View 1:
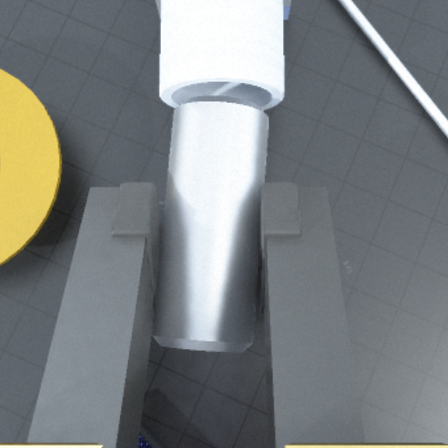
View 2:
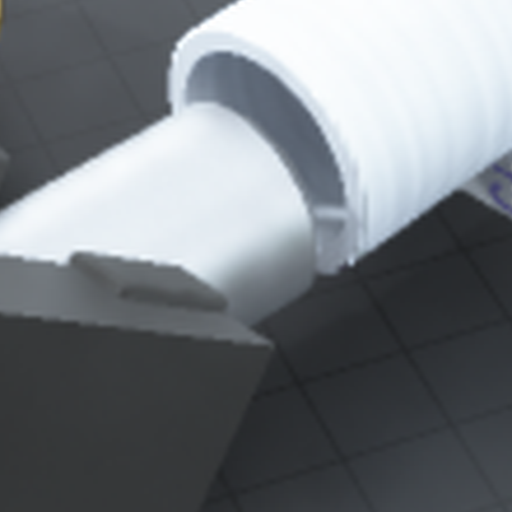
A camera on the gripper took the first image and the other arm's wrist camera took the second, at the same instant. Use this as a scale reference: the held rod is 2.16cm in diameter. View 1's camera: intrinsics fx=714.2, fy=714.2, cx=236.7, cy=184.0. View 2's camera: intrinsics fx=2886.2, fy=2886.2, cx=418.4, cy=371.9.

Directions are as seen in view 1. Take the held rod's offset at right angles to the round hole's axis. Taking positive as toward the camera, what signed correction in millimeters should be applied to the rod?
+4.5 mm

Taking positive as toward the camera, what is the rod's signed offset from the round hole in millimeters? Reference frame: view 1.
-4.5 mm

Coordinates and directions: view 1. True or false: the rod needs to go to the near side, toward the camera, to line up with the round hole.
True

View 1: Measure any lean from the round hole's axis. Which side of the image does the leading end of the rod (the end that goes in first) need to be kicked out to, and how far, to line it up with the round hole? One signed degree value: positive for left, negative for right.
4°

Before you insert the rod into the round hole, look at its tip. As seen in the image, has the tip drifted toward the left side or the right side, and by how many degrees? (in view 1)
The right side, 4 degrees
